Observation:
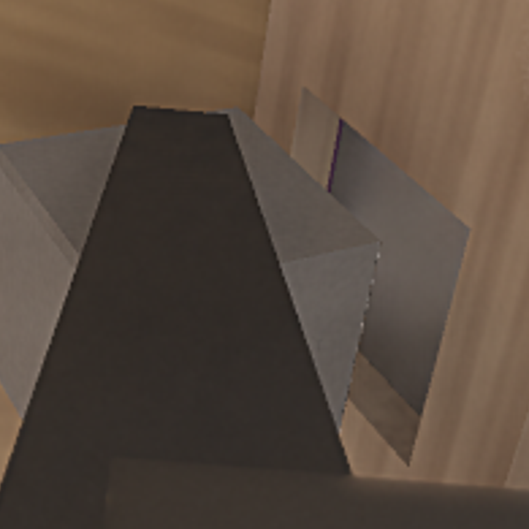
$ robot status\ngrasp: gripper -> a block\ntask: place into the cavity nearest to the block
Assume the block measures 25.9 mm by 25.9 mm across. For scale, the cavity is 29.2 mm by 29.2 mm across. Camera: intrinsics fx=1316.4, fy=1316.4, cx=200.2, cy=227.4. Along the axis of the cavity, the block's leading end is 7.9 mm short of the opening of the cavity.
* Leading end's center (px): [291, 278]
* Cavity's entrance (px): [354, 272]
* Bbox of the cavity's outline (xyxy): [265, 84, 470, 467]
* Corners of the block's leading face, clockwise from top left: [247, 115], [381, 242], [336, 445], [220, 306]
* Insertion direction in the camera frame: [0.88, -0.18, 0.44]
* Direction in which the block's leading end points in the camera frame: [0.88, -0.18, 0.44]
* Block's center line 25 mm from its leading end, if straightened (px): [61, 330]
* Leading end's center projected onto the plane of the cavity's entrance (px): [356, 263]
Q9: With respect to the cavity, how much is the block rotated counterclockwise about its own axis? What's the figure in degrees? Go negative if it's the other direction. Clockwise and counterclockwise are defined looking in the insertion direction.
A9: 0
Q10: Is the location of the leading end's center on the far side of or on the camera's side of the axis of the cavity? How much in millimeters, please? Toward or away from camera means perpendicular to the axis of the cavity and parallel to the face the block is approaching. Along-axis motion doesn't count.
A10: Camera's side, 0.7 mm
